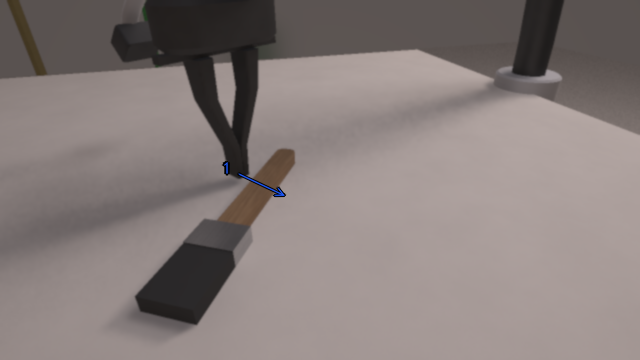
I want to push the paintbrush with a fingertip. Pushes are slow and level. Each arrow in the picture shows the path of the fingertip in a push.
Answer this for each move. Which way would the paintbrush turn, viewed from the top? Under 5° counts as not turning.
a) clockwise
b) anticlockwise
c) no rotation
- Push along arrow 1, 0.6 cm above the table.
a
